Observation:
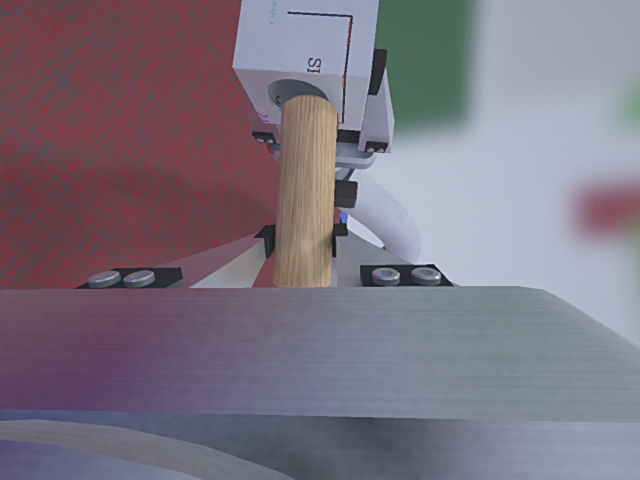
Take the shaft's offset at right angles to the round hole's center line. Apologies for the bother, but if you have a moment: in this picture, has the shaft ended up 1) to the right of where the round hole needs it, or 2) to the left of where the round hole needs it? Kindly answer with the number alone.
1

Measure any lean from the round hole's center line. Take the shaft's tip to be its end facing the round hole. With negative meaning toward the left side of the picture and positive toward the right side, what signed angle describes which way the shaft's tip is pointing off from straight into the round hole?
-4.4°

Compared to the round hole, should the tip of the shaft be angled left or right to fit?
Right.
